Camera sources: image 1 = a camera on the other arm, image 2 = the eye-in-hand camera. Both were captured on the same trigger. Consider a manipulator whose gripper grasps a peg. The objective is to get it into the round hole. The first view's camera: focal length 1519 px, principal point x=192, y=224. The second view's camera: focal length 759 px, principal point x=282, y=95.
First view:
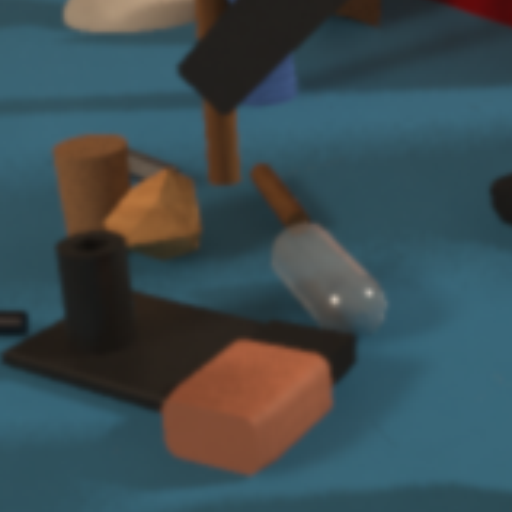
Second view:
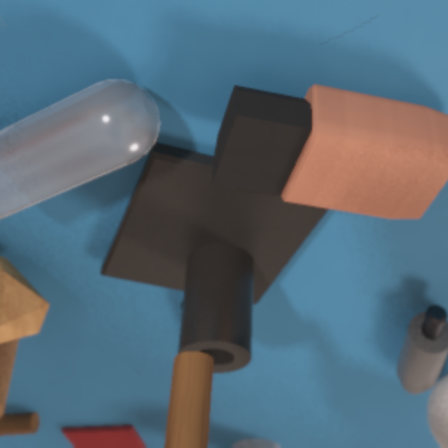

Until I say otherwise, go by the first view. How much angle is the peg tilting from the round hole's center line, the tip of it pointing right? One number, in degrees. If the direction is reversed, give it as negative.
-1
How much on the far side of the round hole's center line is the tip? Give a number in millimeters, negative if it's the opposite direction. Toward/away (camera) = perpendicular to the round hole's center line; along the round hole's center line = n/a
-11.3
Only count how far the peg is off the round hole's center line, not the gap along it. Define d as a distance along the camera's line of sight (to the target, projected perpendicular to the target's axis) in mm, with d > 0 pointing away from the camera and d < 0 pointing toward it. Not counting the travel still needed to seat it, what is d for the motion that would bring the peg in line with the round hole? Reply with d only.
11.3
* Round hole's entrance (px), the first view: x=90, y=243
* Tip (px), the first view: x=224, y=180
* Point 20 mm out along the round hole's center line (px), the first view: x=79, y=159
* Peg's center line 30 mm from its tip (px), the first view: x=214, y=44
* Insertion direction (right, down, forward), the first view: [0.10, 0.93, 0.36]
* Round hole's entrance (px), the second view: x=214, y=357
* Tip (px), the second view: x=193, y=360
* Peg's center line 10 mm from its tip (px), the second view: x=188, y=418
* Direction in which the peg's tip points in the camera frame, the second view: [0.01, -0.71, 0.70]
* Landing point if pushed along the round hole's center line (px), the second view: x=200, y=280
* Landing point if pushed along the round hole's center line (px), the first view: x=231, y=246
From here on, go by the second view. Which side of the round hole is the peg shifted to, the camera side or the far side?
The camera side, 32.7 mm.
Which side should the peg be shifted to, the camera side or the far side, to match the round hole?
The far side, 32.7 mm.
